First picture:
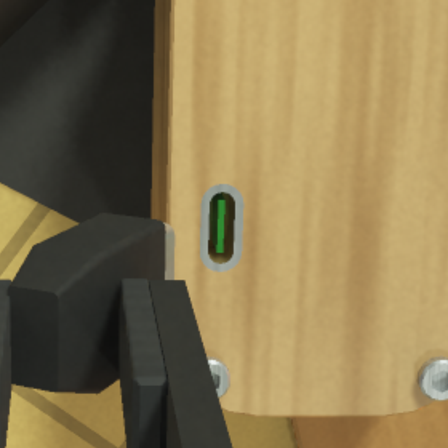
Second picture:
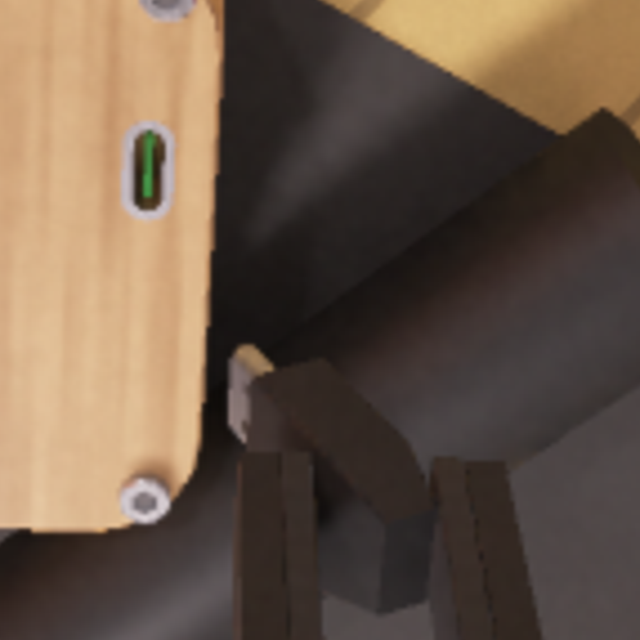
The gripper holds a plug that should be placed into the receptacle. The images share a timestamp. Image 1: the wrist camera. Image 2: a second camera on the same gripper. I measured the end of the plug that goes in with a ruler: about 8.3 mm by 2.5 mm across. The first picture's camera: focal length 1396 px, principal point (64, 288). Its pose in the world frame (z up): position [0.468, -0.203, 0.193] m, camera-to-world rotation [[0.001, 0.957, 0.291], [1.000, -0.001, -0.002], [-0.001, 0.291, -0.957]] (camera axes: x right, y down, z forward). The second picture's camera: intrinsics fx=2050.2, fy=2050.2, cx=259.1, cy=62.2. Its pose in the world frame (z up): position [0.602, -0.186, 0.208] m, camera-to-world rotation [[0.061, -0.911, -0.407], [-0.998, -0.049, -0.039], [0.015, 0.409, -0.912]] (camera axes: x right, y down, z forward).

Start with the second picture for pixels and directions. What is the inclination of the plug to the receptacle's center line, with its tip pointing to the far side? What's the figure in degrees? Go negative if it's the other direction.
-1

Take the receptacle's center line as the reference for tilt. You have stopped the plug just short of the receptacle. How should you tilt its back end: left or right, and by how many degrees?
Left, 28°

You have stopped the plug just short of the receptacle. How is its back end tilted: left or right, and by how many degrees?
Right, 28°

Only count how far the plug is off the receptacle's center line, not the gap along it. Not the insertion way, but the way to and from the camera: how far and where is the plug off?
4.5 mm too far from the camera

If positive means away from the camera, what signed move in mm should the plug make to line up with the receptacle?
-4.5 mm

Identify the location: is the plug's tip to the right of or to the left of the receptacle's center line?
right

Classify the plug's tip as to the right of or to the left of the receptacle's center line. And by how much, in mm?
right, 9.0 mm
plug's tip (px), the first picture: (163, 262)
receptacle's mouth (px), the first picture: (221, 228)
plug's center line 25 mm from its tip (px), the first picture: (39, 335)
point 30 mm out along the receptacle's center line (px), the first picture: (253, 303)
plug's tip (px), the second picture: (240, 385)
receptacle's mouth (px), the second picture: (148, 171)
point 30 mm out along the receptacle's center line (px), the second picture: (136, 334)
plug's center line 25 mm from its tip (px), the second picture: (399, 553)
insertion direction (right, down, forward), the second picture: [-0.02, -0.41, 0.91]
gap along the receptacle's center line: 30.4 mm
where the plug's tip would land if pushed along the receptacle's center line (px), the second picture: (238, 214)
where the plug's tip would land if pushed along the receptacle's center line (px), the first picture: (146, 192)
